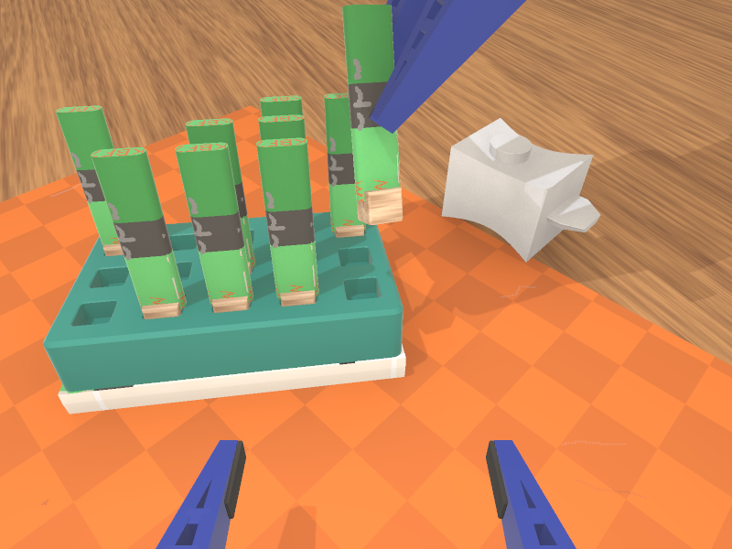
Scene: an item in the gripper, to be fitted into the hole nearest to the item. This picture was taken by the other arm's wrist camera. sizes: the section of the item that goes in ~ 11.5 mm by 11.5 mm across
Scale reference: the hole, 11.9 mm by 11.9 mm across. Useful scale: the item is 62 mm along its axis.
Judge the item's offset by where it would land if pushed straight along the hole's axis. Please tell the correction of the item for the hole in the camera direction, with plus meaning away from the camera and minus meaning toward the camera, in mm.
+0.9 mm
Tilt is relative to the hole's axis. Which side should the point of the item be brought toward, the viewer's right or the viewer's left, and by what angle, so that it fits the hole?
The viewer's left, 4°
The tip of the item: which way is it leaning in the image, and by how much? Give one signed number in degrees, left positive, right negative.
-4°
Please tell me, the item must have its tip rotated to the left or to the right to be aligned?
To the left.
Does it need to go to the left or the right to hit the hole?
left
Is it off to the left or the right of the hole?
right
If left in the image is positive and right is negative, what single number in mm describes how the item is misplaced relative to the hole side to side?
-6.1 mm
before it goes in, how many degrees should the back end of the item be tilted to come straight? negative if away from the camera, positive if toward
+18°
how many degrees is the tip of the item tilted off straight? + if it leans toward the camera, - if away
+18°
